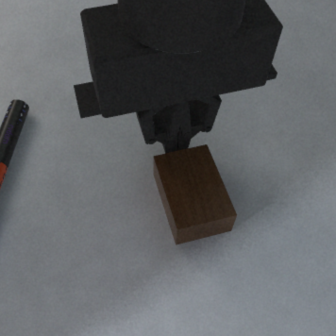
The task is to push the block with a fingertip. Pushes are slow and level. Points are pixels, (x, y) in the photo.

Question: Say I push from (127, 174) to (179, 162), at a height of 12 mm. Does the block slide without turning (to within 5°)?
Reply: No.
